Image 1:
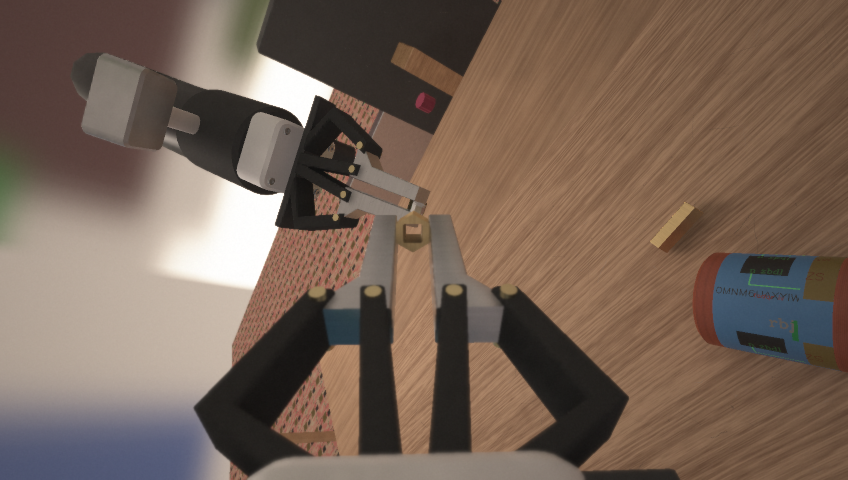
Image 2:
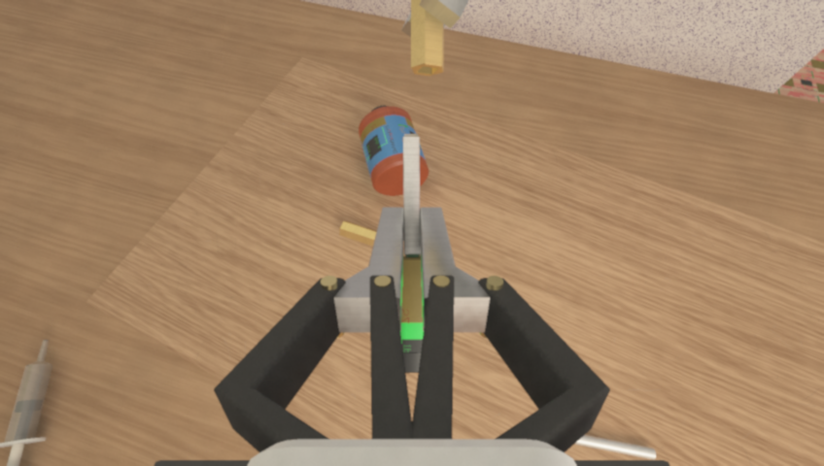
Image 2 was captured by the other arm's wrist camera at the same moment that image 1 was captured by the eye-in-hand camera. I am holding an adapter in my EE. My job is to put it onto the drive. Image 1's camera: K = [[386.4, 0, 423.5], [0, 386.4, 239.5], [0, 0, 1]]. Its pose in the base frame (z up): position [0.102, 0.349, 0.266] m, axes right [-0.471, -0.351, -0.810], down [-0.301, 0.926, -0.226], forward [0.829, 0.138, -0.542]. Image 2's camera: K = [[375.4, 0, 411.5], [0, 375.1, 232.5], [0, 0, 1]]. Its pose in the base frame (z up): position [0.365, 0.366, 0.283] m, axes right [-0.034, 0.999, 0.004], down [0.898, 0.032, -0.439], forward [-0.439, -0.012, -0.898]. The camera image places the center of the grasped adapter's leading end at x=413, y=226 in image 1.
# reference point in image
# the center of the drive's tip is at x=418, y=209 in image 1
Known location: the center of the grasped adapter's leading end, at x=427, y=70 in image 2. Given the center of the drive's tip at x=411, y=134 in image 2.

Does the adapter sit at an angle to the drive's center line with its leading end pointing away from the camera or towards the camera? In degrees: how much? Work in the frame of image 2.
away, 1°

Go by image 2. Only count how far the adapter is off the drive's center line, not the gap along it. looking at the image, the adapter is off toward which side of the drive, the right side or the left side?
the right side

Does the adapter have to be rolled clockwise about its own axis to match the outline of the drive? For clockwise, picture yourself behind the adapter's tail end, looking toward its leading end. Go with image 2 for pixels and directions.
yes

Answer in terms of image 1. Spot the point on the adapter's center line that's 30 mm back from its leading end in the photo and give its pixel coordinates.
x=412, y=233

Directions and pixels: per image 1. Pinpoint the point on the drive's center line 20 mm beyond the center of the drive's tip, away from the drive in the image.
x=418, y=211

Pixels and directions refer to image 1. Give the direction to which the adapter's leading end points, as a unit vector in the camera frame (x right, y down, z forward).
[-0.01, -0.12, 0.99]

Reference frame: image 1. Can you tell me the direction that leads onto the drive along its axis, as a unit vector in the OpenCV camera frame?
[-0.03, -0.11, 0.99]

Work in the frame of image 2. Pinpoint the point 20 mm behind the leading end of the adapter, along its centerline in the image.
x=427, y=17

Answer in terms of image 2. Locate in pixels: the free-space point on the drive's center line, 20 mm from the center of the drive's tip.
x=410, y=82

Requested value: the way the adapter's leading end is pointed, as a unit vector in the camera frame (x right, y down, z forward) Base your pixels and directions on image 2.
[0.00, 1.00, 0.07]

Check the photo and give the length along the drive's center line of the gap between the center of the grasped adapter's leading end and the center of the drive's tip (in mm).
25 mm

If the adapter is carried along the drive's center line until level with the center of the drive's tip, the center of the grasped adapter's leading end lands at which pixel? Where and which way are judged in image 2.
x=427, y=134

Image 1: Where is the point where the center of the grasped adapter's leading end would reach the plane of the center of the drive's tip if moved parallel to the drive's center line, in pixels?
x=413, y=222

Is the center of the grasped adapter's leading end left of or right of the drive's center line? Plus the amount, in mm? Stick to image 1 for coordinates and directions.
left, 2 mm
